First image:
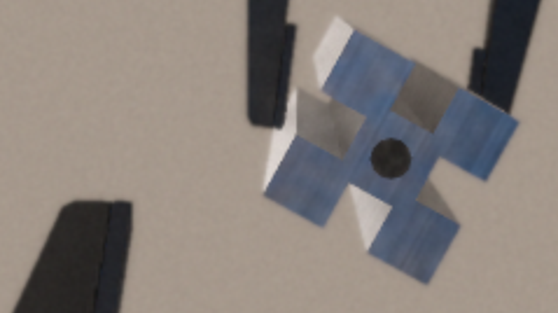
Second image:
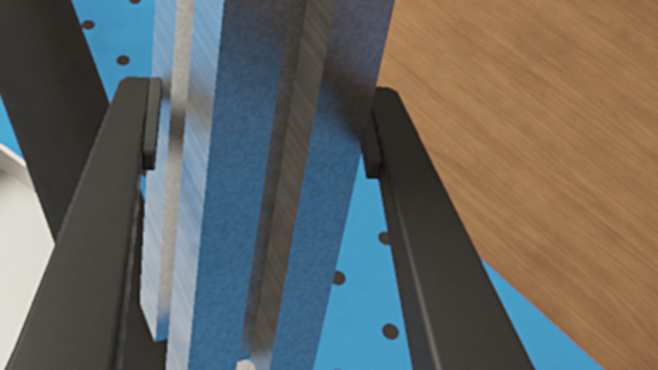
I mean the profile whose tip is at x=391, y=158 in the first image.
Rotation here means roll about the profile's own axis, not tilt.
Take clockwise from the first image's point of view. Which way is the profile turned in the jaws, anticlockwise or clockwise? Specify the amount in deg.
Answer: 21.4° clockwise

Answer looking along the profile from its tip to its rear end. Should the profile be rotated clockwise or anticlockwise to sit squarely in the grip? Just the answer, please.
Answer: Anticlockwise

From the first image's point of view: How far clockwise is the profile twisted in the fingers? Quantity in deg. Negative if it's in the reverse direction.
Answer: 21.4

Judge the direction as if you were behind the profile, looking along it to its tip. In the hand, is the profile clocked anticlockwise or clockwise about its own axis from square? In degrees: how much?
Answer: 21.4° anticlockwise
